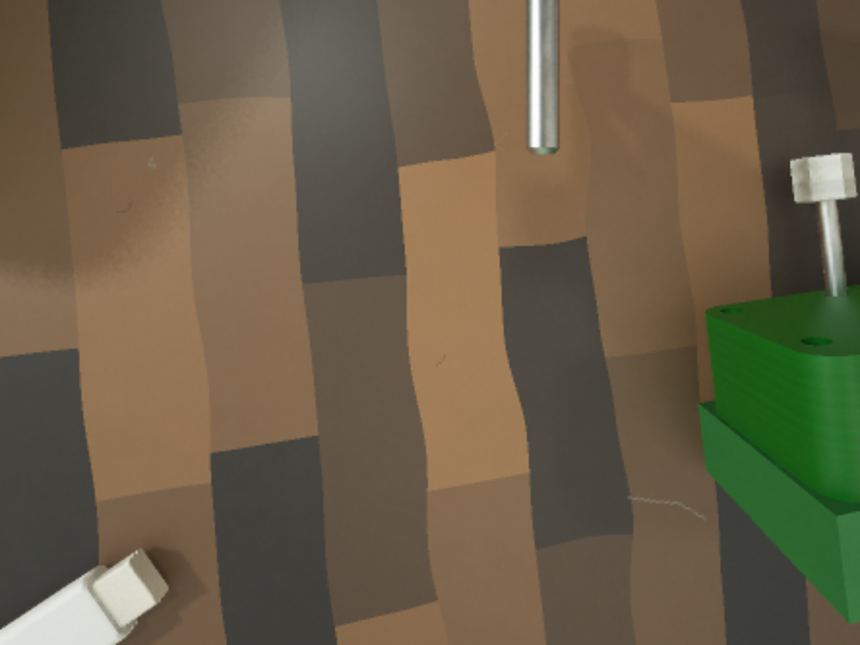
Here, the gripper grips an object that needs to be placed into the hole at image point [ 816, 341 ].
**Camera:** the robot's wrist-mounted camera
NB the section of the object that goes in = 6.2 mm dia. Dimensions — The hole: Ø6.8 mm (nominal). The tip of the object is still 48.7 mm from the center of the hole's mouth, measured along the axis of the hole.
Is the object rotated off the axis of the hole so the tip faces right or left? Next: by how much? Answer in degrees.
Left, 7°
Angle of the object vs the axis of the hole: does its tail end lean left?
No
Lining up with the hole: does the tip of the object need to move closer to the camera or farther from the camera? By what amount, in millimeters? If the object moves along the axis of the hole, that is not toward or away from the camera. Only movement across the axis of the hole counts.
Farther, 46.2 mm
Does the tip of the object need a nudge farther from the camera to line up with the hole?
Yes
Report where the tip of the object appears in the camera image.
(542, 154)
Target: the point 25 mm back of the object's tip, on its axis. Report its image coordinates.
(543, 16)
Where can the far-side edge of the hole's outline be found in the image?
(813, 337)
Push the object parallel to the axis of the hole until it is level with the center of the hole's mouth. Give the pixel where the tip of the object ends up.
(572, 424)
